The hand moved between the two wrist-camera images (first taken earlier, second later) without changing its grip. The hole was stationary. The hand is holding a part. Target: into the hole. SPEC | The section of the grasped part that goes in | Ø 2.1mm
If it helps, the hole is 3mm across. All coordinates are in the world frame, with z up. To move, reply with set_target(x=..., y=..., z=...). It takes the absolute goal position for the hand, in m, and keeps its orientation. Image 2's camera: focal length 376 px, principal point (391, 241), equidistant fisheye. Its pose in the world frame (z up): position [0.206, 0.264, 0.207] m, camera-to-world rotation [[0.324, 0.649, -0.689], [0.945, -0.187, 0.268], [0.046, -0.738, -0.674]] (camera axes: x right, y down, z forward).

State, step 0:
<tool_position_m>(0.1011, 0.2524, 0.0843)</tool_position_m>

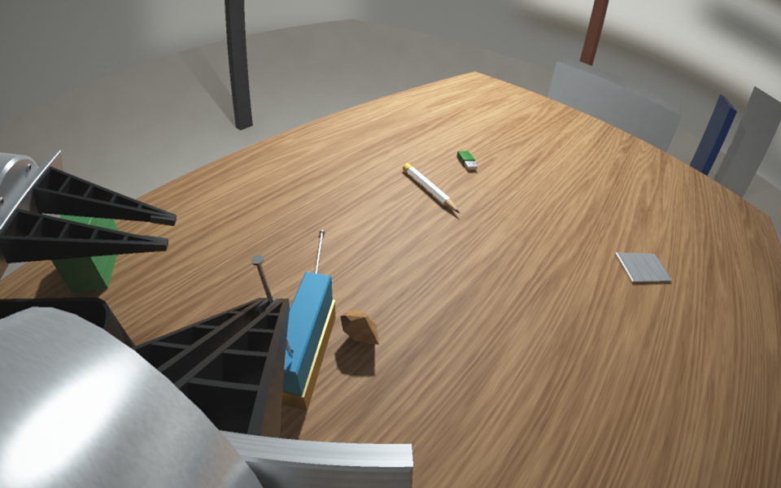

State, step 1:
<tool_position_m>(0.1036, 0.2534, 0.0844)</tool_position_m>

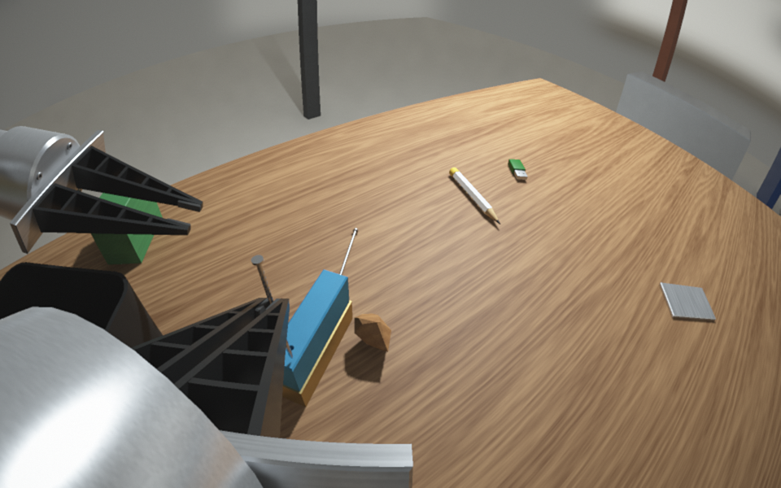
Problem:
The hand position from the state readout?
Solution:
(0.1036, 0.2534, 0.0844)
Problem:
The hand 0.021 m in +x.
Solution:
set_target(x=0.1246, y=0.2534, z=0.0844)
